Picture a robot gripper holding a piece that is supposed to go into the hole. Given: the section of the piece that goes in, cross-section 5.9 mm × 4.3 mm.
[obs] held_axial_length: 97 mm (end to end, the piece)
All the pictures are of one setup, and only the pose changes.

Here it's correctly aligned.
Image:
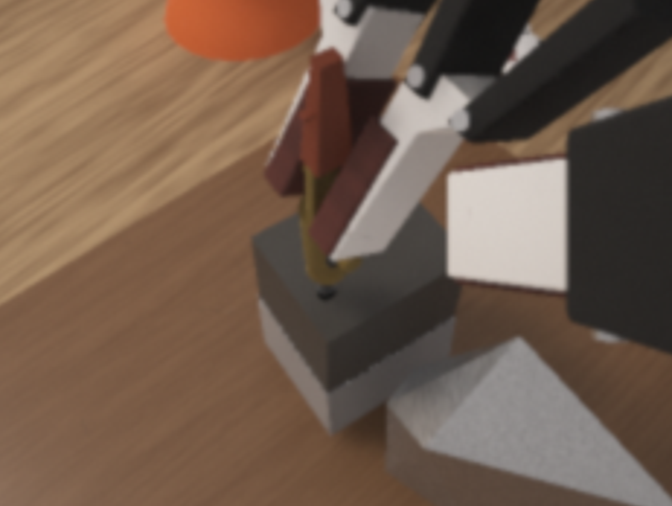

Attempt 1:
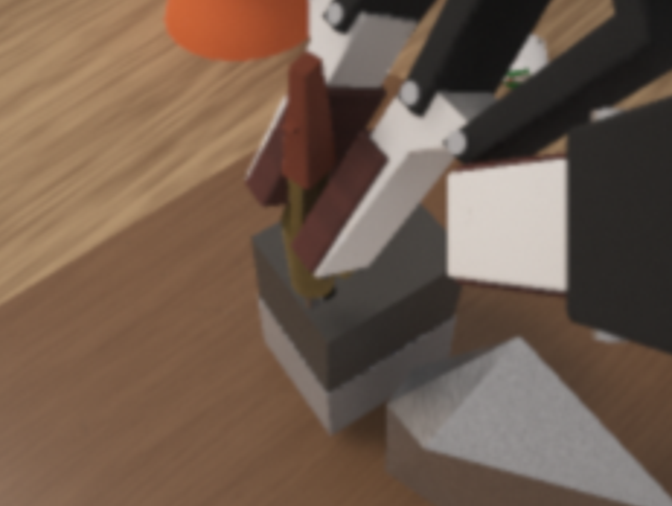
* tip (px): [313, 301]
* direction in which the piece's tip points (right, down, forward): [0.01, 0.58, 0.82]

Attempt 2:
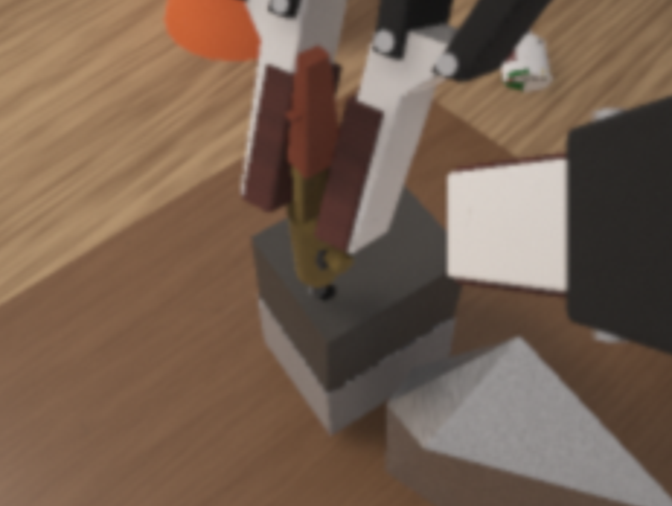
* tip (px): [317, 290]
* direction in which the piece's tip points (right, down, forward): [0.01, 0.58, 0.82]

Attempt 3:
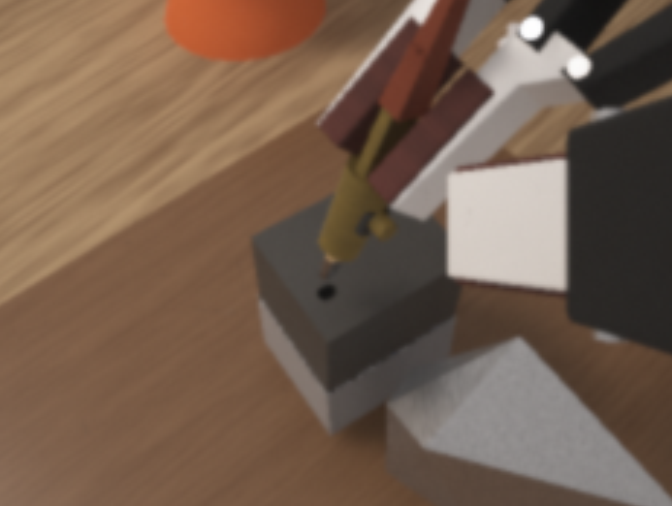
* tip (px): [326, 274]
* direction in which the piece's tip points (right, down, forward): [-0.30, 0.69, 0.66]

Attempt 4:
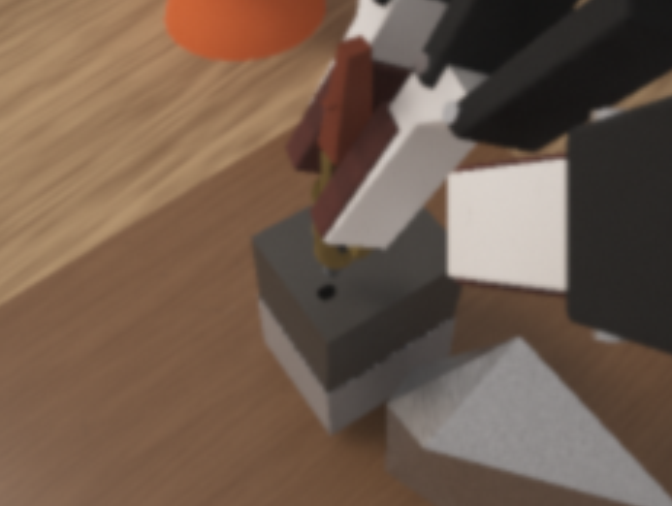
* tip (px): [333, 271]
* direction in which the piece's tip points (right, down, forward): [-0.03, 0.53, 0.85]

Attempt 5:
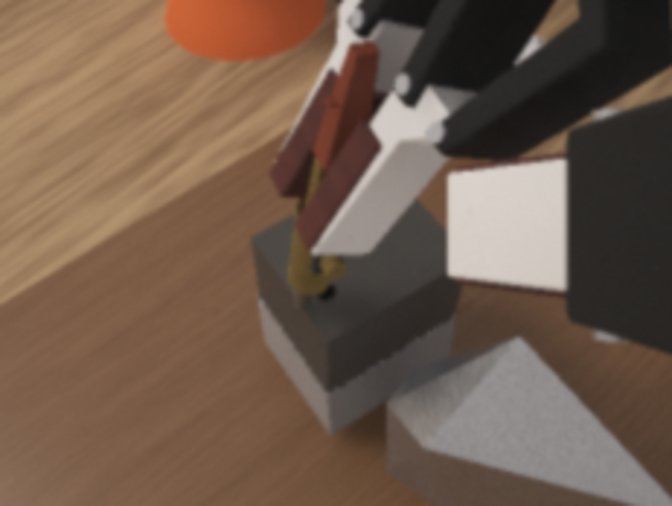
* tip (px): [302, 303]
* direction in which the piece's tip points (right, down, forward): [-0.16, 0.66, 0.74]

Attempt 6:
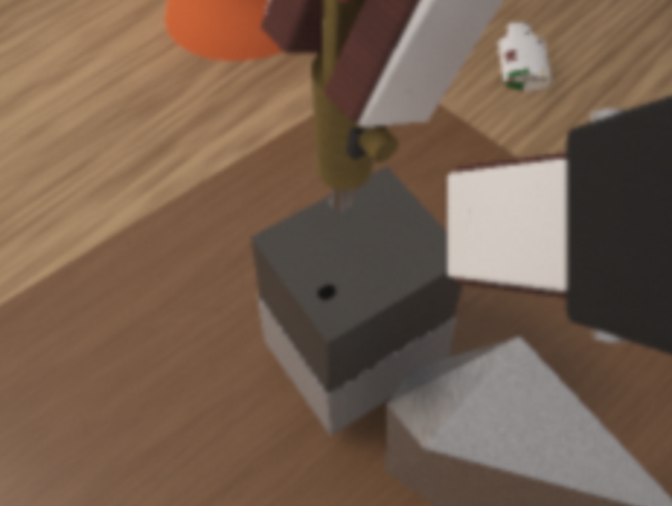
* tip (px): [342, 203]
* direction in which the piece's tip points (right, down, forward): [-0.02, 0.59, 0.81]

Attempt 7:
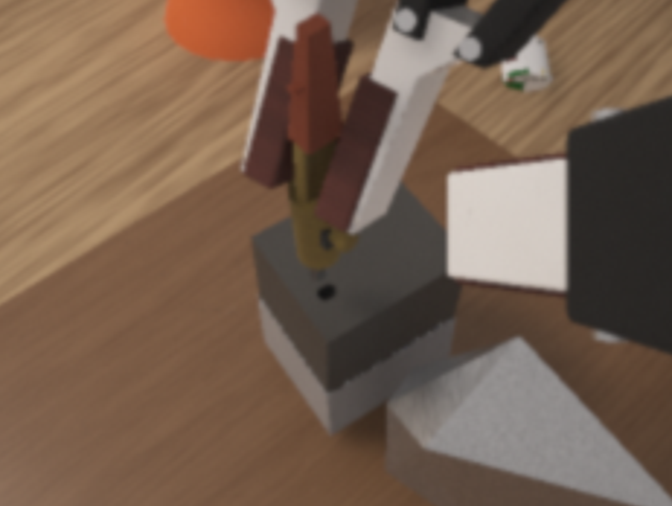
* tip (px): [319, 274]
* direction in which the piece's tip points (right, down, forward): [0.01, 0.57, 0.82]
